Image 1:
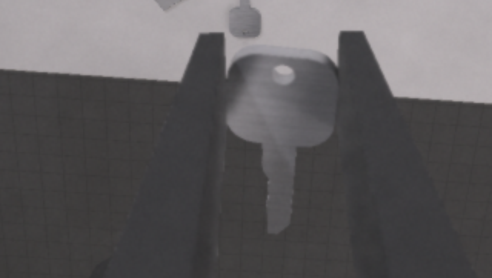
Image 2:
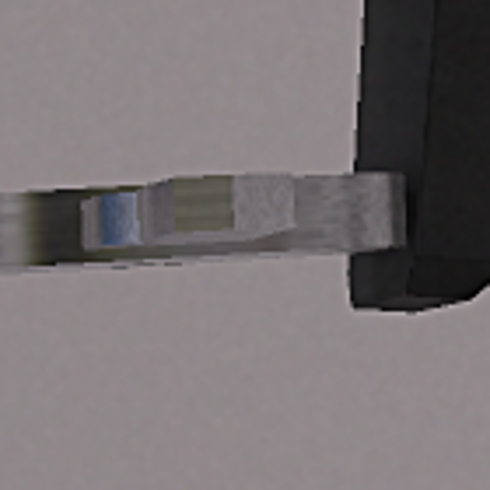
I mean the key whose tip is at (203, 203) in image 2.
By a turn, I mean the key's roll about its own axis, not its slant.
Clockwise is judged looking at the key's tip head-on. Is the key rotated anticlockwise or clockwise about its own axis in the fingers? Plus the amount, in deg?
7° anticlockwise
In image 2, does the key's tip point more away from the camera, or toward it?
Toward
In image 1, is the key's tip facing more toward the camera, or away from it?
Away
